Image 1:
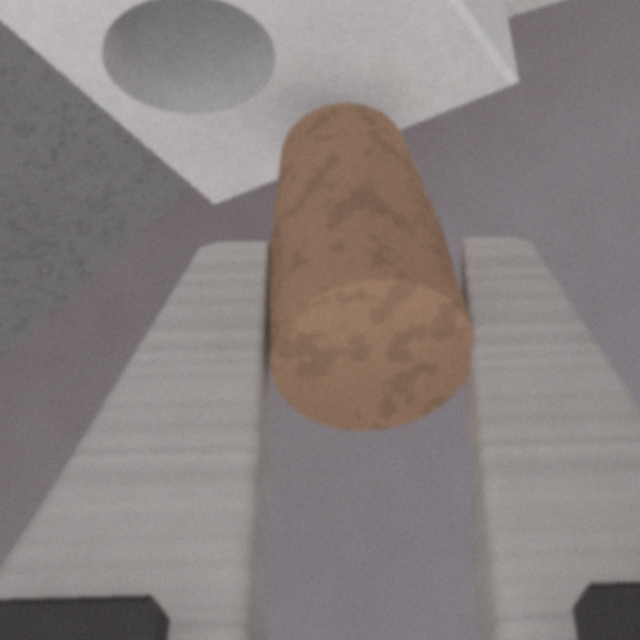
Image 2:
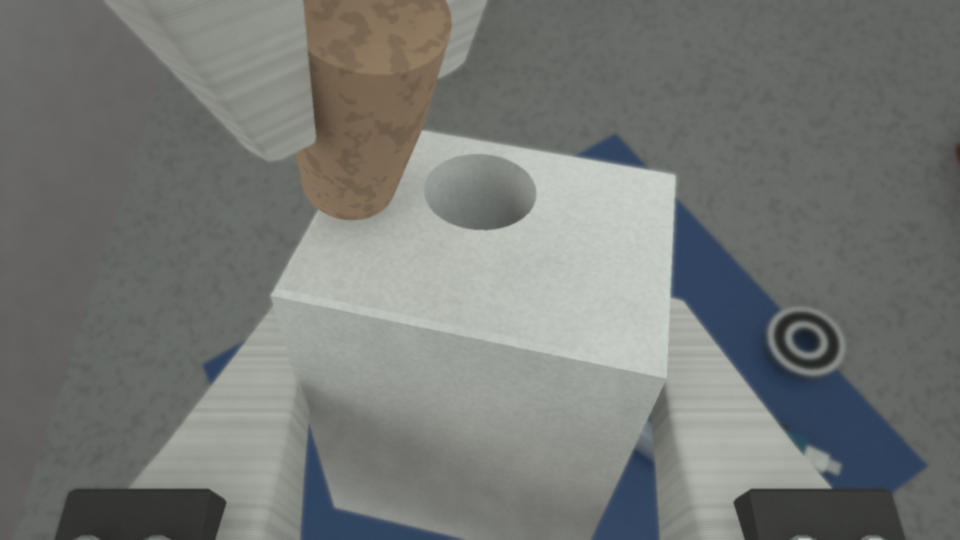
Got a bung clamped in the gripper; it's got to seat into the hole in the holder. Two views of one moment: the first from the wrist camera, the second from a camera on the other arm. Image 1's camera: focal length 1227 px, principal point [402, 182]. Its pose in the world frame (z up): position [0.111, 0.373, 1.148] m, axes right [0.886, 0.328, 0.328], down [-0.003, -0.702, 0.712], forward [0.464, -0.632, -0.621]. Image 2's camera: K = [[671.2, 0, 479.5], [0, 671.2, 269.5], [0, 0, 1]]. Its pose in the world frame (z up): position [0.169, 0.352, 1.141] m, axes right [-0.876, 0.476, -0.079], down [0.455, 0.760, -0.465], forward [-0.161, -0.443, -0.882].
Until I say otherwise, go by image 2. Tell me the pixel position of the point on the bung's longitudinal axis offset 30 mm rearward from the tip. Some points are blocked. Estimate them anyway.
[367, 9]
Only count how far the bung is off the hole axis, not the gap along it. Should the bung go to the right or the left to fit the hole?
It should go to the right.
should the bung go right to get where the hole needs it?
yes
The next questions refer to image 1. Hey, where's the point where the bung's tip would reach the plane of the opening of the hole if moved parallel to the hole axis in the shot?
[341, 128]
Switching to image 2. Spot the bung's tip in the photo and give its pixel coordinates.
[349, 180]
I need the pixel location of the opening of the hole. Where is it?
[480, 190]
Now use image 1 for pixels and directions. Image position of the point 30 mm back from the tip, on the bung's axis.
[373, 358]
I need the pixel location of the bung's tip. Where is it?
[343, 155]
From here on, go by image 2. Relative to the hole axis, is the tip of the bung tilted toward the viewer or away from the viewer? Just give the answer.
Away
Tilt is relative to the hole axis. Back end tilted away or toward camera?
toward
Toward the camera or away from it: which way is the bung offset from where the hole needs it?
Toward
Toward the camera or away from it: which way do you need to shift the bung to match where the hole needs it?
Away
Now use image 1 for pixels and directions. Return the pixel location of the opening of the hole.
[189, 57]
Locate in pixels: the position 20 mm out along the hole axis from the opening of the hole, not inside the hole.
[182, 226]
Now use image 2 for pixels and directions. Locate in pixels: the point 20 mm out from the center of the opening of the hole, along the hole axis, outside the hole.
[487, 69]
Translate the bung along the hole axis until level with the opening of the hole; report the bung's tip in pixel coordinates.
[352, 200]
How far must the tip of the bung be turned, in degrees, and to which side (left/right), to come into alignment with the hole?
10 degrees, right
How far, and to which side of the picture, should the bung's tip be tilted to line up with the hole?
10° to the right
